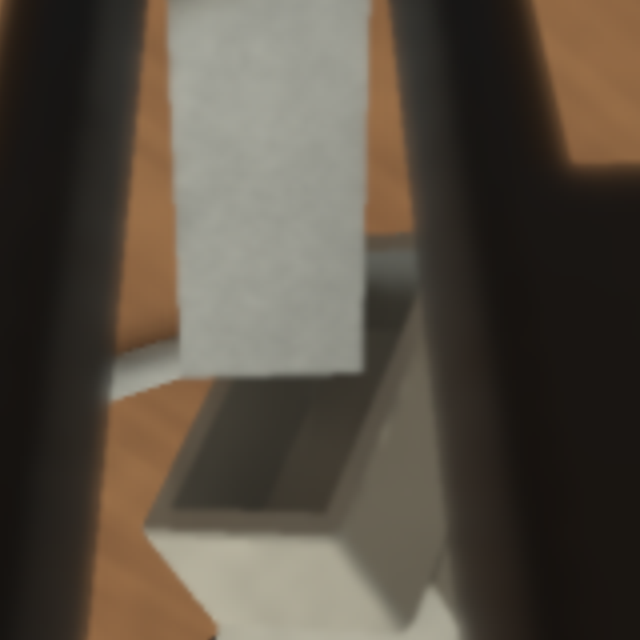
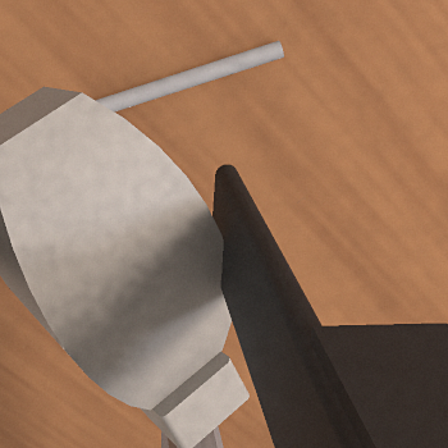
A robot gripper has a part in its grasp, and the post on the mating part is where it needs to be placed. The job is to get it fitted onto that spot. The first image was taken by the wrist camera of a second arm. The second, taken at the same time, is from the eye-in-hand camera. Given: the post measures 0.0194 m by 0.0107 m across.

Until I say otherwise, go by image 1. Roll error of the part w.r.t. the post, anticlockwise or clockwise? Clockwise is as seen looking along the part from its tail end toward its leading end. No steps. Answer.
Anticlockwise

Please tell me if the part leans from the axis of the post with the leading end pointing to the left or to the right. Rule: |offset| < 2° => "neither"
Left

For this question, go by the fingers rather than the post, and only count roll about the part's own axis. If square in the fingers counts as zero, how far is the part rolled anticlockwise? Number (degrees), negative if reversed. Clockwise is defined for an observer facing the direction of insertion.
26
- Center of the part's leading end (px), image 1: (308, 374)
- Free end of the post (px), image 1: (271, 279)
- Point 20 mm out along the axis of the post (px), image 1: (272, 495)
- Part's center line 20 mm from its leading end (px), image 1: (436, 556)
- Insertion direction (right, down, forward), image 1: [0.04, -0.86, -0.50]
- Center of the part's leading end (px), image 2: (184, 394)
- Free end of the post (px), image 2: (194, 429)
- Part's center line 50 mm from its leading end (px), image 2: (59, 184)
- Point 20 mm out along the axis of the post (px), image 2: (199, 345)
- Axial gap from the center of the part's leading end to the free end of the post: 9 mm
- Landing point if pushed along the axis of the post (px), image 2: (182, 429)
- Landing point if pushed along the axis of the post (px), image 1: (308, 277)
